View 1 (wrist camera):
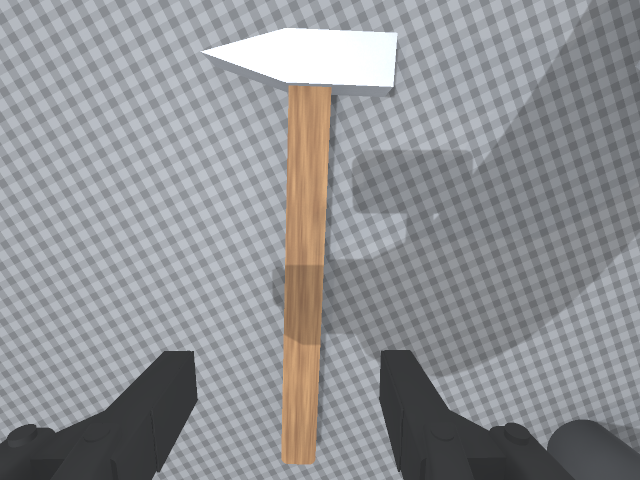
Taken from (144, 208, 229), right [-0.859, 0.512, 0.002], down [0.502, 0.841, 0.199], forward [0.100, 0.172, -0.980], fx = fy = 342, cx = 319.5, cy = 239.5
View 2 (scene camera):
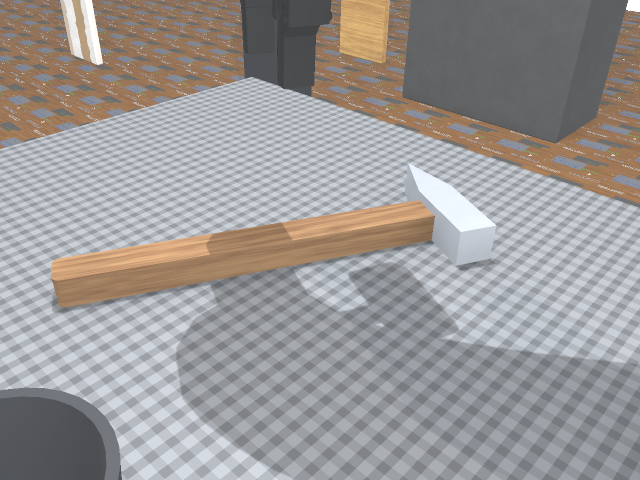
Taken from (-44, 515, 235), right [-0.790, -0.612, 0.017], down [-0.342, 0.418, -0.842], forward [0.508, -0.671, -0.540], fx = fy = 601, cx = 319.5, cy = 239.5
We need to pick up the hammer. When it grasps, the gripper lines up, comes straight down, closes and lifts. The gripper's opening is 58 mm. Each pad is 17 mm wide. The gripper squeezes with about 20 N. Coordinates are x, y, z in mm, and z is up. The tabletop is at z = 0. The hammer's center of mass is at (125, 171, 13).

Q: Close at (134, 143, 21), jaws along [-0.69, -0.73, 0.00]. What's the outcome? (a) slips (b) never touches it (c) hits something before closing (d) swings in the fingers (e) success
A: e
